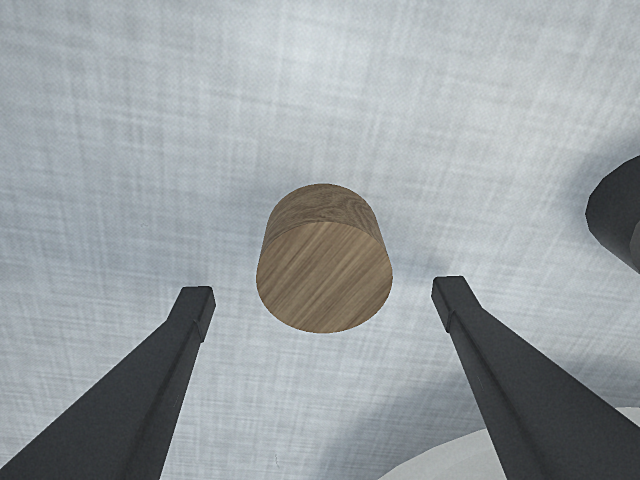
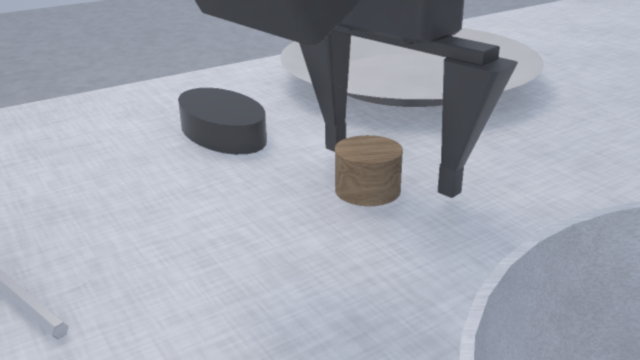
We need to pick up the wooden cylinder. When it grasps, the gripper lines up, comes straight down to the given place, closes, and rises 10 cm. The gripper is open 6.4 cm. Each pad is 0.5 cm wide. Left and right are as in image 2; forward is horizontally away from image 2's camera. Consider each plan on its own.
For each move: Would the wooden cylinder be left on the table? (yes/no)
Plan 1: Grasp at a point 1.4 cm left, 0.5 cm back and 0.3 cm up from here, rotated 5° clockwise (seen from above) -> no
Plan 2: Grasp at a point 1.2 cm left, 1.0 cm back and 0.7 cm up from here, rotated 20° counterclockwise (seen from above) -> no
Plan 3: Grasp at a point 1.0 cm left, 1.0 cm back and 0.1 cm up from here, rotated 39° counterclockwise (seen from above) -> no
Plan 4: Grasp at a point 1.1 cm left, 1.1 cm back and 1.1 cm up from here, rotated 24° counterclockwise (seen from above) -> no
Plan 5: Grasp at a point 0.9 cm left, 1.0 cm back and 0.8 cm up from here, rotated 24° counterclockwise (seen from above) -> no
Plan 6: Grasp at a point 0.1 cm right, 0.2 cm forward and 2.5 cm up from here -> yes
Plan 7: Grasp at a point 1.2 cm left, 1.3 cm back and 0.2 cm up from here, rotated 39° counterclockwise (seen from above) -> no
